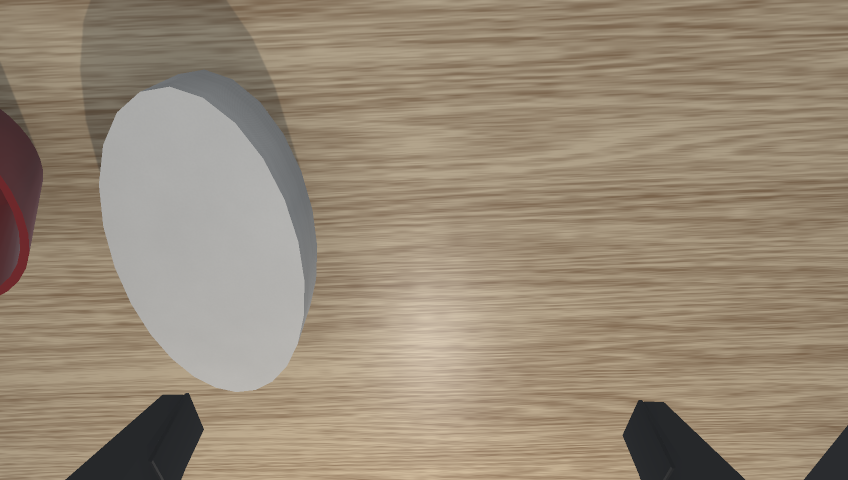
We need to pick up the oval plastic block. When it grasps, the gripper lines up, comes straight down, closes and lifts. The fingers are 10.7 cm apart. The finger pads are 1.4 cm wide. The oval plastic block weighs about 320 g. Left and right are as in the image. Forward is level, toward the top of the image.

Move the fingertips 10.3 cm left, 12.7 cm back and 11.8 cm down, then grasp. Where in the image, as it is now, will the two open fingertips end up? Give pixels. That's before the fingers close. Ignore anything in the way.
(173, 374) and (342, 377)

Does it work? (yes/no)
no
